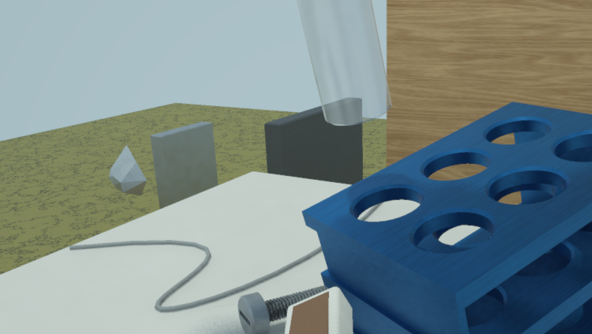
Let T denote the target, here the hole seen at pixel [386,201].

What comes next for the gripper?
Move the held vial 3 mm to the right and 16 mm nearer to the camera. Then push it straight in.
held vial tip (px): (358,113)
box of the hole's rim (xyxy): [352, 185, 421, 219]
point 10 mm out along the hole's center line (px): (380,177)
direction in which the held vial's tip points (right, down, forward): [0.22, 0.86, 0.45]
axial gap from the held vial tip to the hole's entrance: 29 mm
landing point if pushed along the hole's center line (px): (375,184)
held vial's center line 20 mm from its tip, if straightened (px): (346,59)
